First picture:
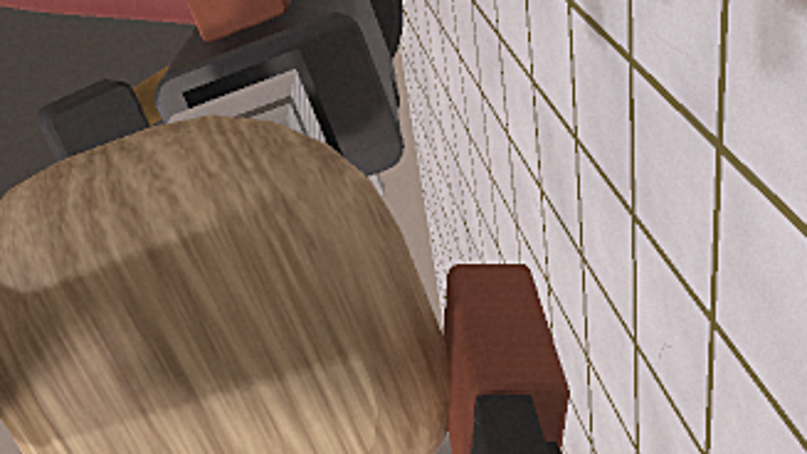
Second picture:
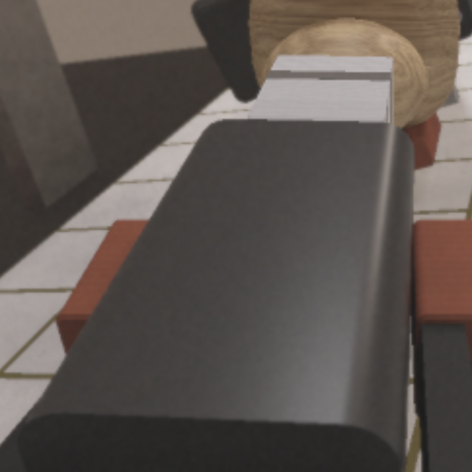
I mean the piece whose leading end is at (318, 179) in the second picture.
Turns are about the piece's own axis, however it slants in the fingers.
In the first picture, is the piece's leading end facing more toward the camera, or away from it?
away
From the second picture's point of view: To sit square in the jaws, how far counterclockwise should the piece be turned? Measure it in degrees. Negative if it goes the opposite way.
21
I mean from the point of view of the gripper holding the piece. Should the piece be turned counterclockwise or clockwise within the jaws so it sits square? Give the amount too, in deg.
clockwise, 21 deg
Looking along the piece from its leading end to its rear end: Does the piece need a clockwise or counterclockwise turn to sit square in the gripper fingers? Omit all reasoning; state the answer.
counterclockwise
